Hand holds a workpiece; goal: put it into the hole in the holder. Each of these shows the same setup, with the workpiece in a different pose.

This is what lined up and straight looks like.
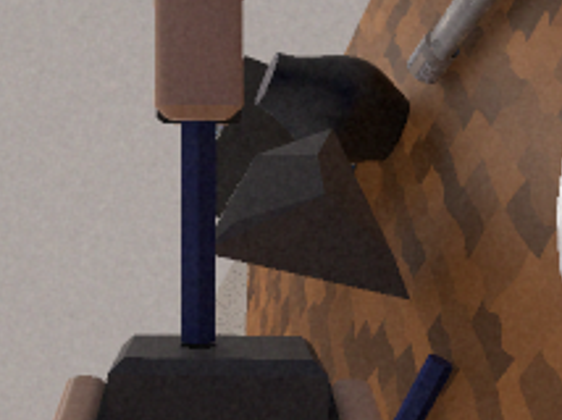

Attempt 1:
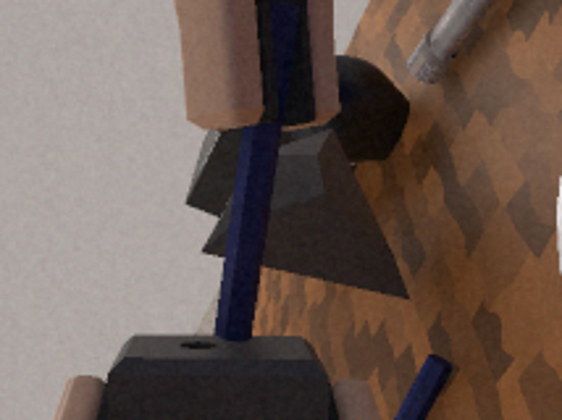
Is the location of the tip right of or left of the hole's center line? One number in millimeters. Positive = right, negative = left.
6.2
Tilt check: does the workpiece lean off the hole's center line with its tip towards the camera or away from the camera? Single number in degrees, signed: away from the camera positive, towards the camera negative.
5
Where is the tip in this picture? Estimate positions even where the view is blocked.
[232, 336]
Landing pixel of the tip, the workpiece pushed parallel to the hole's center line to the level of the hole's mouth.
[232, 340]
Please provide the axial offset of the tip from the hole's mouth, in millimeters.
0.7 mm
